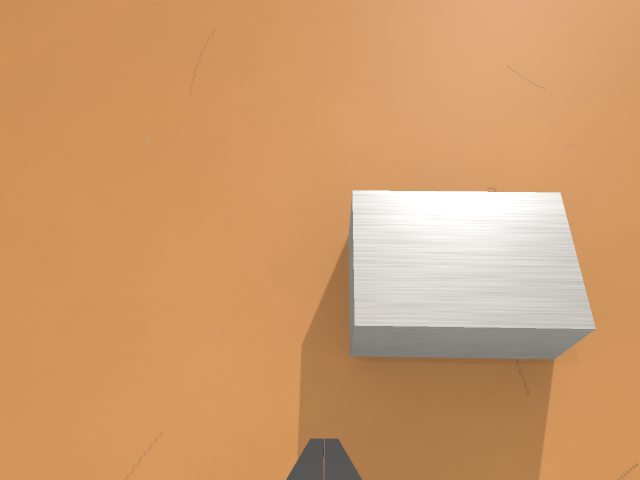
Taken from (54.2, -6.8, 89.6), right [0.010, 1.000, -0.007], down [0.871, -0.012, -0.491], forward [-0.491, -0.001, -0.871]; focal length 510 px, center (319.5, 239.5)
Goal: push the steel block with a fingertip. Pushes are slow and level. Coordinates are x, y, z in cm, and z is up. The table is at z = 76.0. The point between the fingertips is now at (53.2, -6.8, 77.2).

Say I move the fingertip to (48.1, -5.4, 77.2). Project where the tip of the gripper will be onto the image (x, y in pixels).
(373, 265)

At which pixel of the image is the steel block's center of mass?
(454, 275)

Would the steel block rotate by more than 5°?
Yes

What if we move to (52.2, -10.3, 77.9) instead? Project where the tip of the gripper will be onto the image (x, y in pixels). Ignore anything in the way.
(166, 424)

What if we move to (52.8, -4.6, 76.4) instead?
(416, 457)

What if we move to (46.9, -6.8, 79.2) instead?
(320, 187)

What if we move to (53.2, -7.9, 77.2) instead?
(277, 474)
